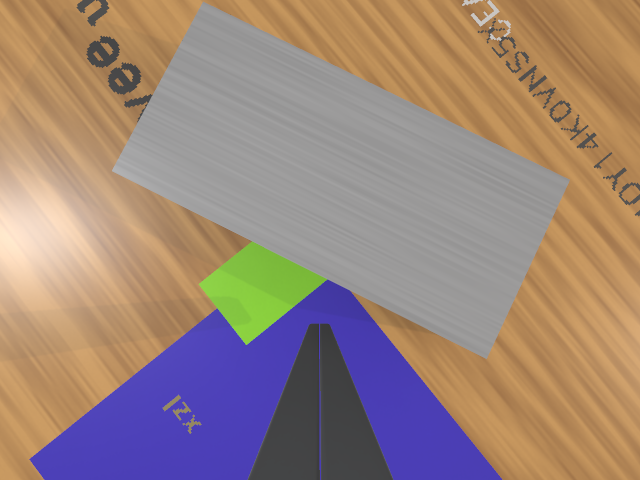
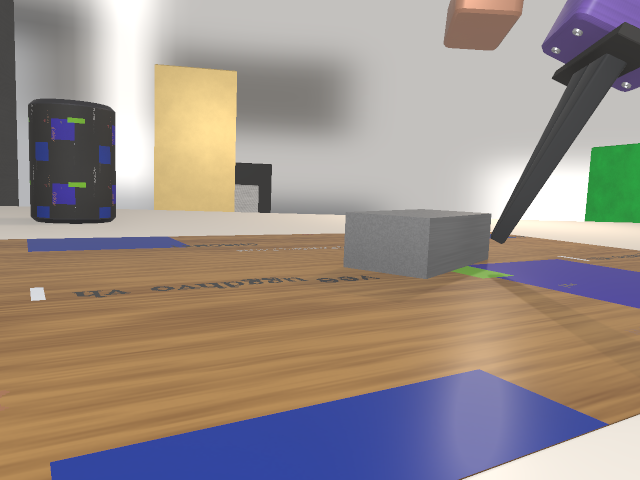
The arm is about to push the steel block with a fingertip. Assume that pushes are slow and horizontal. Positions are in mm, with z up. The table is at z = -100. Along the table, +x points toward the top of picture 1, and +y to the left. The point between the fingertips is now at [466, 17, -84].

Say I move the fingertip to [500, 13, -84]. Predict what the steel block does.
It slides along with almost no turn.

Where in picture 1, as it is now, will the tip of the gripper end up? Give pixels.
[332, 208]

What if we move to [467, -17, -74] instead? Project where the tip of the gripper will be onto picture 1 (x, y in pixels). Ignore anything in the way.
[458, 336]
